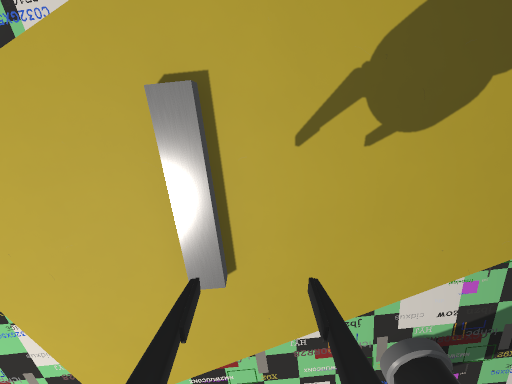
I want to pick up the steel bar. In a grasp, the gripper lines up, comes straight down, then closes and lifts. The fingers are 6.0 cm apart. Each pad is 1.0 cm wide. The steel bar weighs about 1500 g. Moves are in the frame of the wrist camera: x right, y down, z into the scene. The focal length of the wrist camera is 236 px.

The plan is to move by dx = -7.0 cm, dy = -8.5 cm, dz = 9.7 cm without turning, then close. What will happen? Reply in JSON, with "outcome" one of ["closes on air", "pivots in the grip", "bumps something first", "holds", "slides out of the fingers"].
{"outcome": "pivots in the grip"}

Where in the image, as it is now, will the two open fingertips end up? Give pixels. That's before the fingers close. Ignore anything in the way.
(151, 157) and (214, 157)

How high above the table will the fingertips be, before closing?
1.3 cm
